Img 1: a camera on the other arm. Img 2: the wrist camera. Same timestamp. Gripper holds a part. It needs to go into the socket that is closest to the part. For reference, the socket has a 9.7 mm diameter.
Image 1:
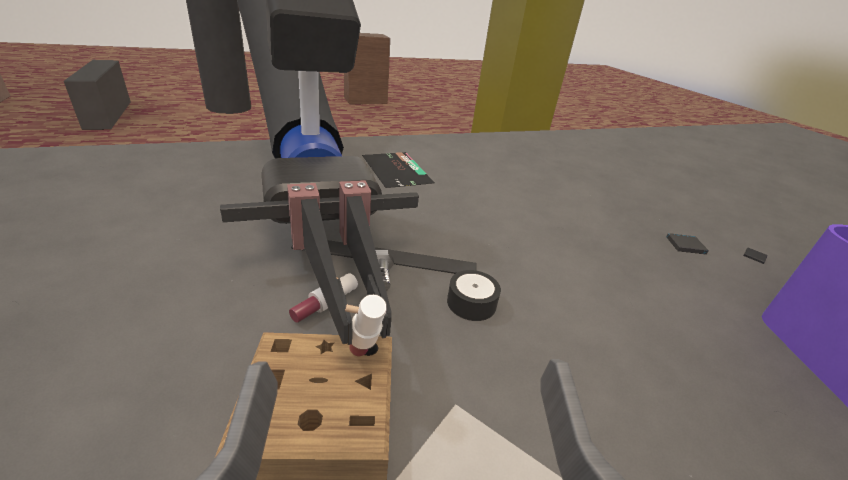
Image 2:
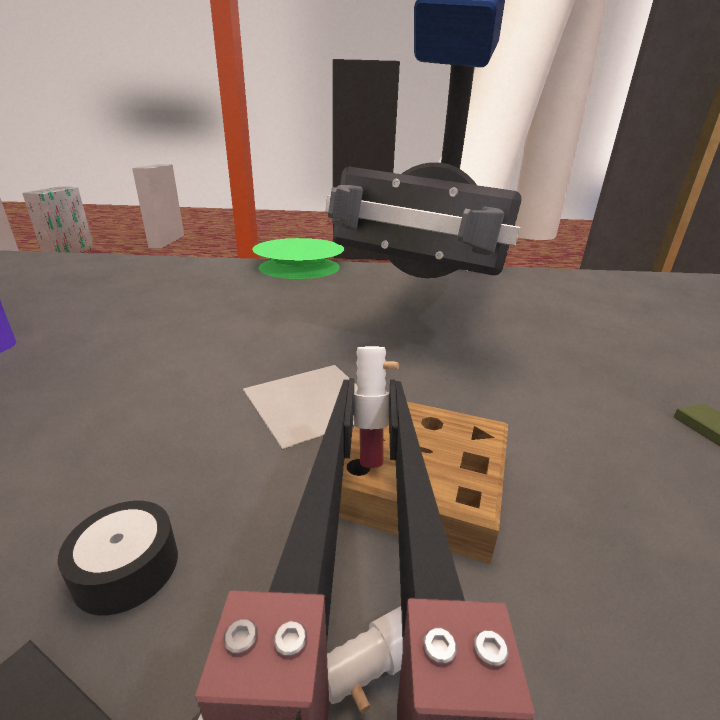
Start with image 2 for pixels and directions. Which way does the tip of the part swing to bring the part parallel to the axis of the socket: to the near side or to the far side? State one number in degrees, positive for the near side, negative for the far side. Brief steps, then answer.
If it were straight, the part would be seen about 48° from end-on
It's seen about 70° from end-on
Its upper end leans 70 - 48 = 22° to the far side, so its tip points to the near side
=> -22
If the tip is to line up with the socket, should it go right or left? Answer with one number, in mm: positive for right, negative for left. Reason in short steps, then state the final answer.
Tip at (371, 463), socket at (358, 467)
Gap along the axis ≈ 2.1 mm
Pushed straight in, it lands at (371, 467)
Its miss has a component of 13.0 px right
Scale that way ≈ 2.51 px/mm
Offset = 13.0 / 2.51 = 5.2 mm
=> -5.2
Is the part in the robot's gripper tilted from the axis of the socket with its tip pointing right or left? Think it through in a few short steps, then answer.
Tip at (371, 463)
30 mm back along its center line: (371, 389)
If it were straight, that would be at (375, 400)
The difference has a component of 3.8 px left
At about 2.66 px/mm, that's 3.8 / 2.66 = 1.4 mm
Its upper end leans asin(1.4 / 30) = 3° that way, so its tip points right
=> Right
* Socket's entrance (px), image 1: (368, 348)
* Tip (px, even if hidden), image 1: (358, 347)
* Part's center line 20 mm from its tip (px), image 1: (364, 331)
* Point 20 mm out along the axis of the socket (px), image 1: (369, 319)
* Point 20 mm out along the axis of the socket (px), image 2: (359, 426)
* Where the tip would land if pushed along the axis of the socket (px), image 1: (358, 350)
